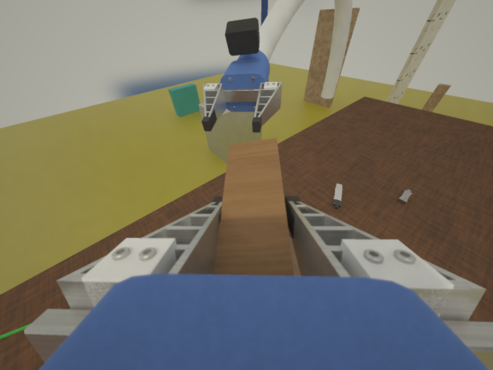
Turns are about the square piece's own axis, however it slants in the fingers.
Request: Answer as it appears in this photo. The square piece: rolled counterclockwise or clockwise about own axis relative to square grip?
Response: counterclockwise

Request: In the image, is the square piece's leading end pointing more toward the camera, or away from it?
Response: away

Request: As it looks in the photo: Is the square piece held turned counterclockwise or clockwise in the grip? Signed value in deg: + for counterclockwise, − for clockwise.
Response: 9

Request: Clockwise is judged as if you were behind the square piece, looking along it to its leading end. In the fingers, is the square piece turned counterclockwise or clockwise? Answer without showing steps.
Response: counterclockwise
